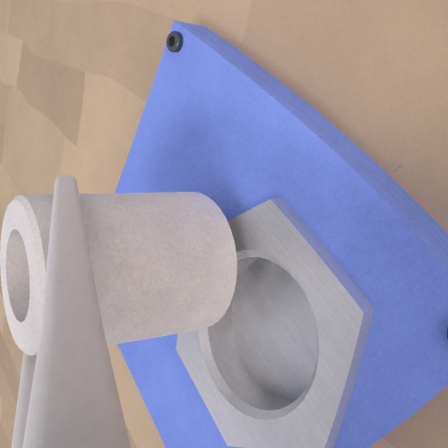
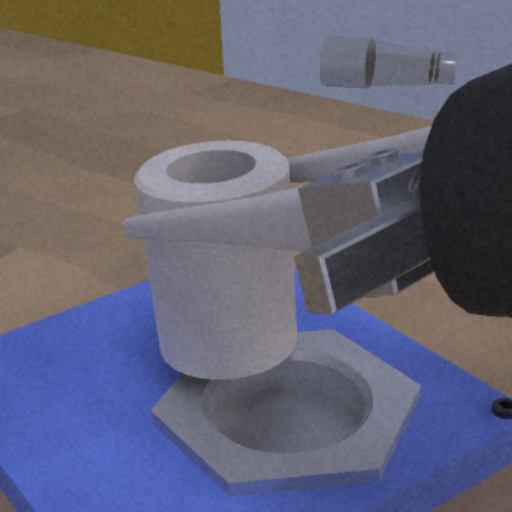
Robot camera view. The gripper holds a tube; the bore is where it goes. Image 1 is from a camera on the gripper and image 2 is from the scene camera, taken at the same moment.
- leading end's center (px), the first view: (192, 260)
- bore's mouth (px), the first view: (251, 336)
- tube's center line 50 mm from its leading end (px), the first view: (18, 275)
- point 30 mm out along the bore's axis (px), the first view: (154, 362)
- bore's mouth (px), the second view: (286, 397)
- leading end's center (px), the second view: (228, 340)
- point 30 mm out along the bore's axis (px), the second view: (285, 298)
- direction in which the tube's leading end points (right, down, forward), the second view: [0.09, 0.80, 0.59]
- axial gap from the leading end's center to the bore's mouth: 3.6 mm
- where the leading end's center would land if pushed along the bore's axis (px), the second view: (229, 351)
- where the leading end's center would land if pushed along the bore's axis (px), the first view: (202, 259)

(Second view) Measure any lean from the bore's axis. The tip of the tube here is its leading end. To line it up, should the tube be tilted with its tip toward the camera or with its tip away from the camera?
Tilt it 2° with its tip away from the camera.

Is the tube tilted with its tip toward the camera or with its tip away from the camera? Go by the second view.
It's tilted 2° with its tip toward the camera.

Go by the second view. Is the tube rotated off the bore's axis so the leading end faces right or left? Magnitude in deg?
right, 2 degrees

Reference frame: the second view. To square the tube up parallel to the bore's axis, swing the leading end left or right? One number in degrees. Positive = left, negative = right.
2

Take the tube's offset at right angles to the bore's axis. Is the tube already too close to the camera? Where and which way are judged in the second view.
No

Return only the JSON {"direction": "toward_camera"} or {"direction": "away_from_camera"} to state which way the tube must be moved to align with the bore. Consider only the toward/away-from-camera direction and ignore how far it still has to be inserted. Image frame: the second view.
{"direction": "toward_camera"}
